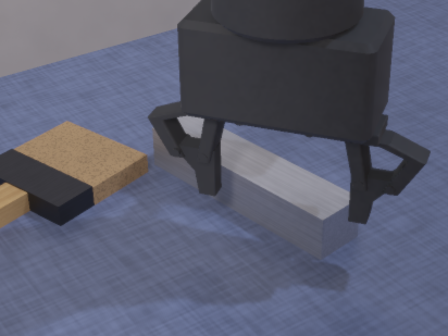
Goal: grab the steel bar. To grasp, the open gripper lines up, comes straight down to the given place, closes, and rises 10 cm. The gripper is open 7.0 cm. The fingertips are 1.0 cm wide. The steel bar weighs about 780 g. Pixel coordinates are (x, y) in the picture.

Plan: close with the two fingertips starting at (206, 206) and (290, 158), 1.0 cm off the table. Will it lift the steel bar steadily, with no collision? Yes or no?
Yes
